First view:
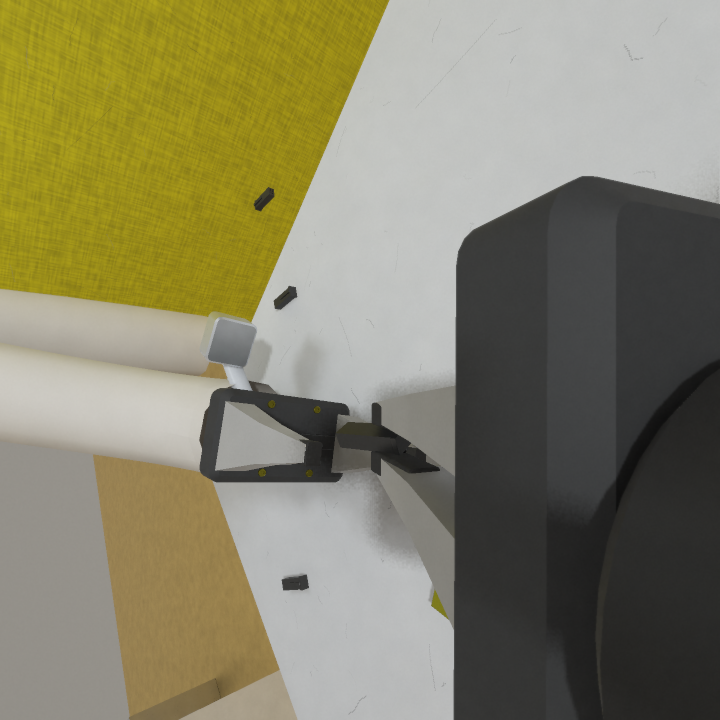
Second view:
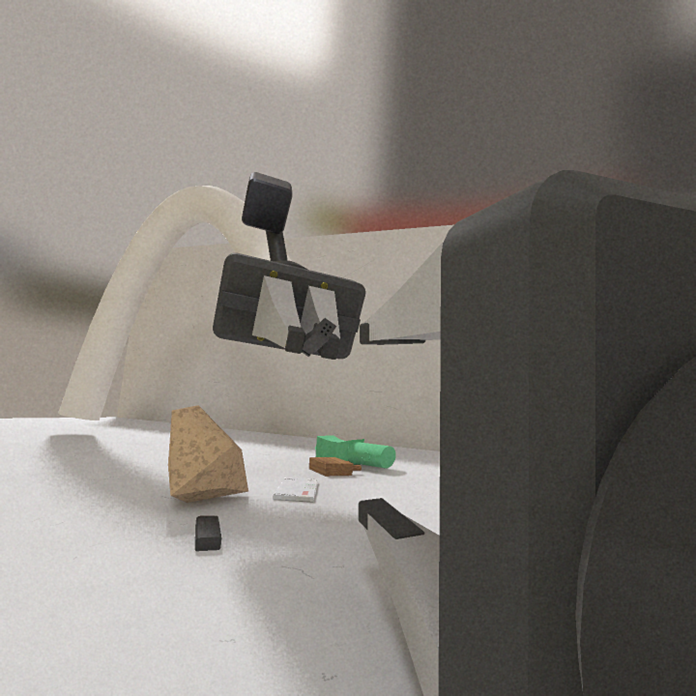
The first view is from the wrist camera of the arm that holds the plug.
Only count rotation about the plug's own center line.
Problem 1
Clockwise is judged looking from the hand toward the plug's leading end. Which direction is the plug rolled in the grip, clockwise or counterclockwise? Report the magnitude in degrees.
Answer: 24.6° counterclockwise
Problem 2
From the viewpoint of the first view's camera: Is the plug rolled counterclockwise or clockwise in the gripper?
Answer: counterclockwise
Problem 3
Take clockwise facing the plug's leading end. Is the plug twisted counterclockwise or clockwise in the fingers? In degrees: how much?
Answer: 24.6° clockwise
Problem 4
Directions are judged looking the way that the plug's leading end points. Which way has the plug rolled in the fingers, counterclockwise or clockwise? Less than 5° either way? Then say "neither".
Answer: counterclockwise
